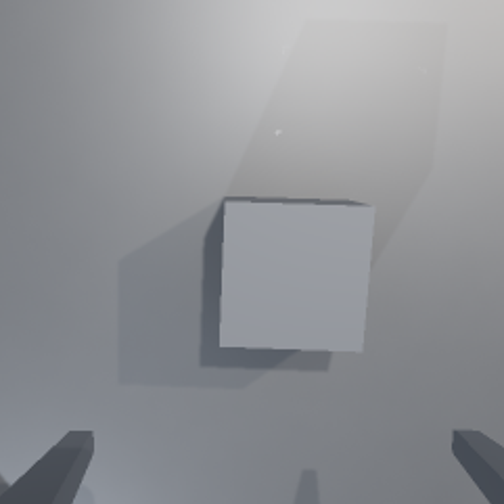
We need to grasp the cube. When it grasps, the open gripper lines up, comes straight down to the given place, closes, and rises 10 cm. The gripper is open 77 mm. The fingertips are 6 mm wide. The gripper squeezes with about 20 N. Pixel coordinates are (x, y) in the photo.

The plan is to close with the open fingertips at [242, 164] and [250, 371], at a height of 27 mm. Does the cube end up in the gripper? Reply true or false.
true
